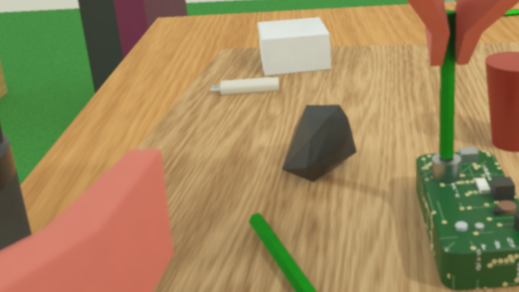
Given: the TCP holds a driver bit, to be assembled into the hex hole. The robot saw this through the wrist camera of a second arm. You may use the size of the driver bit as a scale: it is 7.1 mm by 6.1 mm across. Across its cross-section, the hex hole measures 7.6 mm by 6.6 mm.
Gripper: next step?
It's lined up and straight, so slide it straight in.
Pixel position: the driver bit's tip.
(446, 156)
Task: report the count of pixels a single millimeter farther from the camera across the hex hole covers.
1.0
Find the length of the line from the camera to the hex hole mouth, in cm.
28.6 cm
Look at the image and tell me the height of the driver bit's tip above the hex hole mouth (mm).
1.2 mm
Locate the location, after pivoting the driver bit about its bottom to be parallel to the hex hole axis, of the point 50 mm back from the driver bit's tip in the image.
(447, 50)
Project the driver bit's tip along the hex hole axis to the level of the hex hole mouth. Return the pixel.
(446, 158)
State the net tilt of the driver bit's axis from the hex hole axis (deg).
0°
